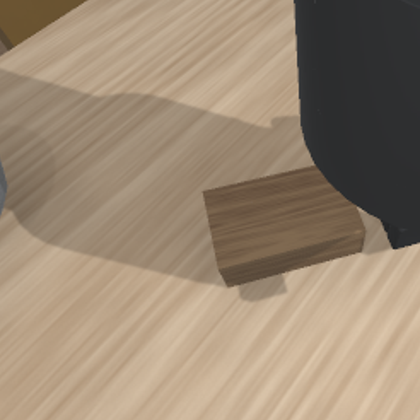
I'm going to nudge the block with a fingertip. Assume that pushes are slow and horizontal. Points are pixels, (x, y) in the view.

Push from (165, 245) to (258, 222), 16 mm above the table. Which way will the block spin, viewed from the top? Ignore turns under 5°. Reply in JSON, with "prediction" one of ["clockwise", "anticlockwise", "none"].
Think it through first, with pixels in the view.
In the view, it goes mostly right.
The center of mass is at (284, 222). Projected to the push's height, it's at (283, 216).
The push's line passes through the center of mass.
Pushing right, through the center of mass, slides it with almost no turn.
Answer: {"prediction": "none"}
